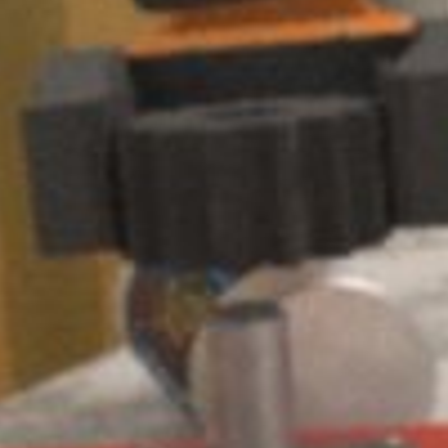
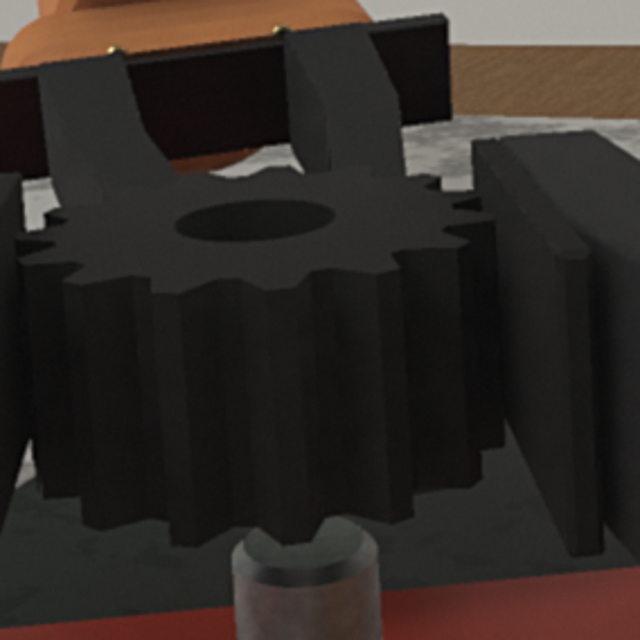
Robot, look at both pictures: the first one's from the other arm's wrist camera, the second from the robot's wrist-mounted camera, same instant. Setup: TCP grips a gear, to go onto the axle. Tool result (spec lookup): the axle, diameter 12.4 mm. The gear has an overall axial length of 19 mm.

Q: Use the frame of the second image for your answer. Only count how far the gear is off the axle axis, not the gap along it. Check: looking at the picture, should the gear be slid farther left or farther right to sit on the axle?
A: Farther right

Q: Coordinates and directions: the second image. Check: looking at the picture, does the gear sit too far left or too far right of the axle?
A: Too far left
